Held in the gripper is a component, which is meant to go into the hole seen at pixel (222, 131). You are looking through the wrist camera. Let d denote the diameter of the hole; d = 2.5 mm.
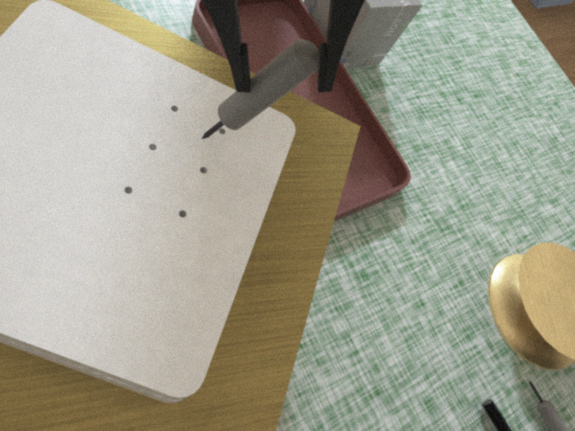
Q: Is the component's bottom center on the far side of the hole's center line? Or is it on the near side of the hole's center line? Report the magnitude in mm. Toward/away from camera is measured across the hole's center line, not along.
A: near side, 7.2 mm
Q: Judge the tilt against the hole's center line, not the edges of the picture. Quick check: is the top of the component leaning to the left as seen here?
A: No.
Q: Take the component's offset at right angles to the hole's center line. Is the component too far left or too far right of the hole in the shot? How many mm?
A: Left, 5.6 mm
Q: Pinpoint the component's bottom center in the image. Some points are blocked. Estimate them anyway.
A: (201, 138)
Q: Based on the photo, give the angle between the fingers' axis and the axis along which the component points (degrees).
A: 41°
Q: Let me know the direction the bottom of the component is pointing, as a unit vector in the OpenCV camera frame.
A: [-0.66, 0.32, 0.68]
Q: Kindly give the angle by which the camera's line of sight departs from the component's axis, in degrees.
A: 43°
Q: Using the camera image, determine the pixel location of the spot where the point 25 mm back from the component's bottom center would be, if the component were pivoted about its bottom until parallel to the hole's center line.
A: (217, 93)
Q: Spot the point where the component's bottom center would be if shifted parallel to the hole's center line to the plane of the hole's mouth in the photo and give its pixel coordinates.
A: (201, 140)
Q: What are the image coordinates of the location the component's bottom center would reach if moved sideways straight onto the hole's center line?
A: (222, 129)
